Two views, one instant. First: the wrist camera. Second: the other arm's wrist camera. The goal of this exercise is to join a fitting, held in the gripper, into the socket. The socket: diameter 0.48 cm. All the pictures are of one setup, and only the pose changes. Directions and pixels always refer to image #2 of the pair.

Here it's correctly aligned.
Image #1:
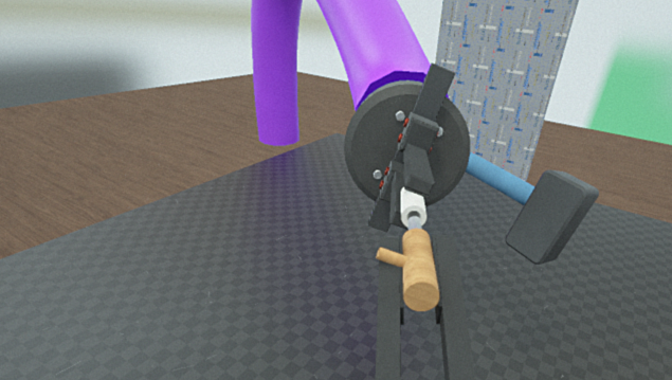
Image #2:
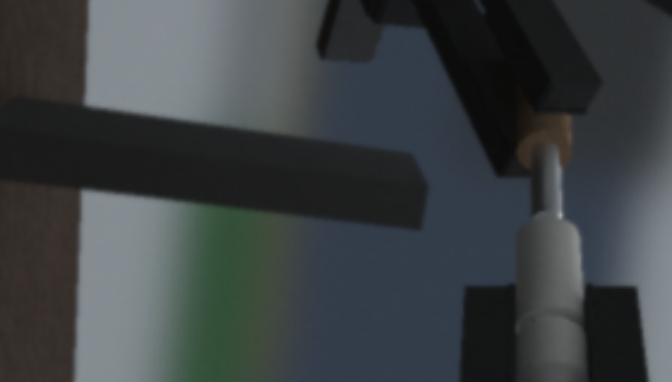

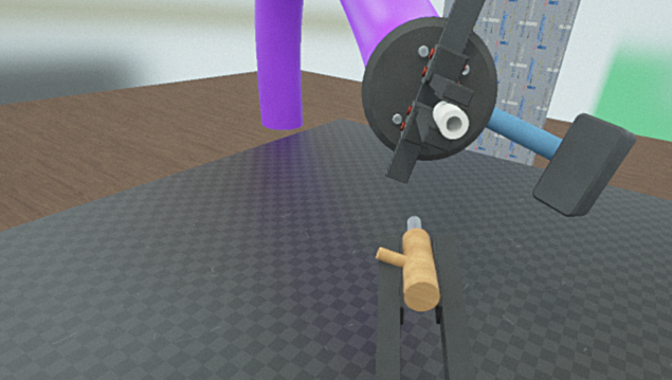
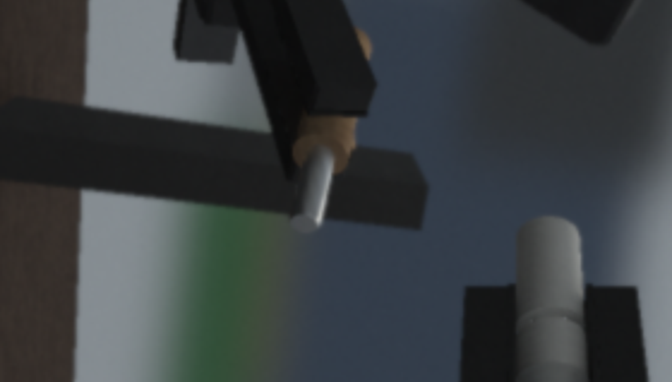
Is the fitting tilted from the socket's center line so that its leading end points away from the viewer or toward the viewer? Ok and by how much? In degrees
0°
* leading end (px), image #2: [303, 224]
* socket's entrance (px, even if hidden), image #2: [547, 238]
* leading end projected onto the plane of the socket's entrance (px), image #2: [301, 234]
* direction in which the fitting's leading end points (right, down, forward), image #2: [-0.02, 0.75, -0.66]

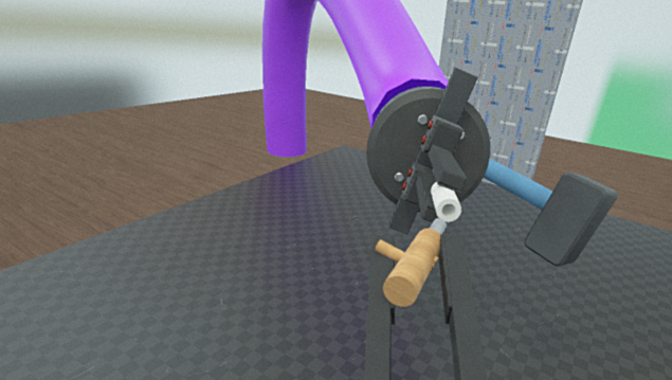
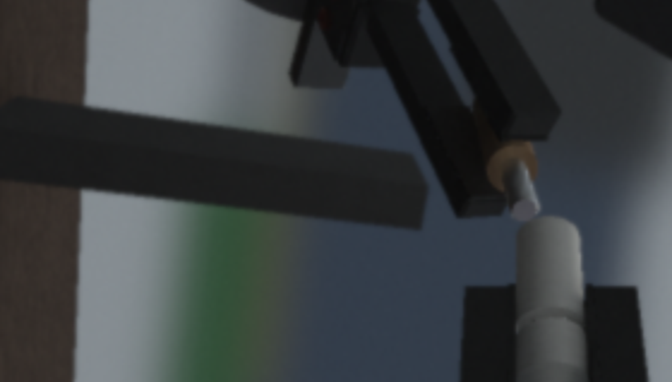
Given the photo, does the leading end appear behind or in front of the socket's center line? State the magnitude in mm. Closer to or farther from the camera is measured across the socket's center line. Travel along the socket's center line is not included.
2.7 mm behind
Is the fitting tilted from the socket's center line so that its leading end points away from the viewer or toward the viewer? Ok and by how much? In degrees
17° toward
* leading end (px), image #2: [524, 210]
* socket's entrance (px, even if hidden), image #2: [547, 238]
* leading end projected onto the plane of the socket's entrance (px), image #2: [525, 252]
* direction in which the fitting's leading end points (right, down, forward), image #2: [0.11, 0.51, -0.85]
